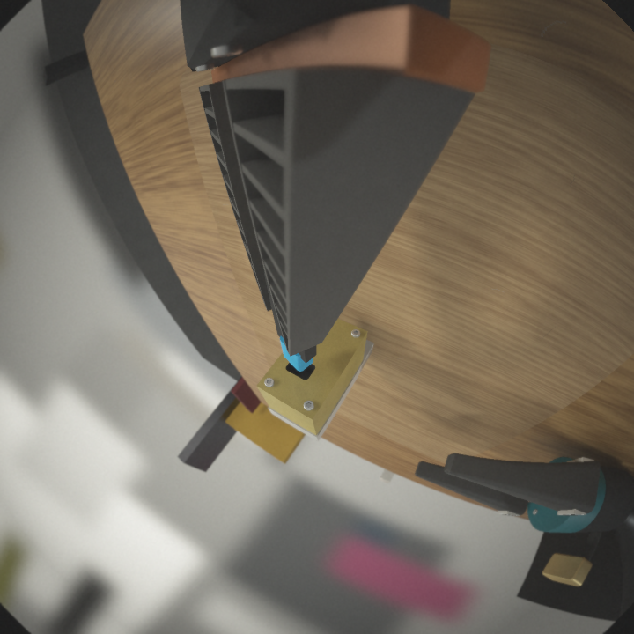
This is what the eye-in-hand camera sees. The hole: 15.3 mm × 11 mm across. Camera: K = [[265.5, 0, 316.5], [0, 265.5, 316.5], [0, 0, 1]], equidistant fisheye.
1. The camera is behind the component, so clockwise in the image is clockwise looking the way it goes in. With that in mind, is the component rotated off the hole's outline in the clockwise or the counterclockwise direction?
It's rotated off in the clockwise direction.

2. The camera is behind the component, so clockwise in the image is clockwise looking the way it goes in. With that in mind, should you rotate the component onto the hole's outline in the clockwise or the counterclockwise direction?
Rotate it in the counterclockwise direction.

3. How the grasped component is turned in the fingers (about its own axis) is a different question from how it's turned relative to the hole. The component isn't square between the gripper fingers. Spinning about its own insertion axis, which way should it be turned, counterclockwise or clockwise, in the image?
clockwise

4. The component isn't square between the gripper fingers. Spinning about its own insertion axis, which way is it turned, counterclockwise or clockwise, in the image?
counterclockwise
